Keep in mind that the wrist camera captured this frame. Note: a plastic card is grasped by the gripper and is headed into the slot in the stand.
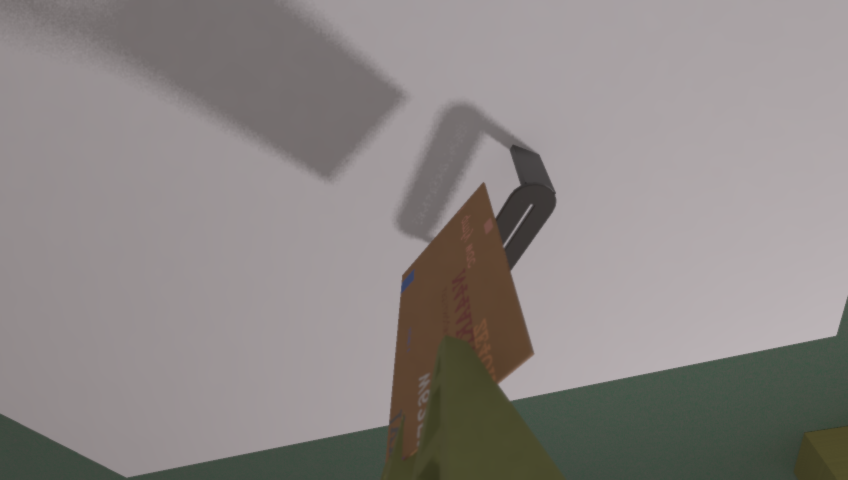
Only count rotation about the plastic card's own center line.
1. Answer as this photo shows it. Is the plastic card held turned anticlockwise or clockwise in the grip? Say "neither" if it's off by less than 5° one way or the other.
Clockwise
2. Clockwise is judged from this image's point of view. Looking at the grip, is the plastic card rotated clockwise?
Yes
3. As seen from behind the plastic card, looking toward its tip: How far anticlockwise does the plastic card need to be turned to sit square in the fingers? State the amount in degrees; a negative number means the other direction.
15
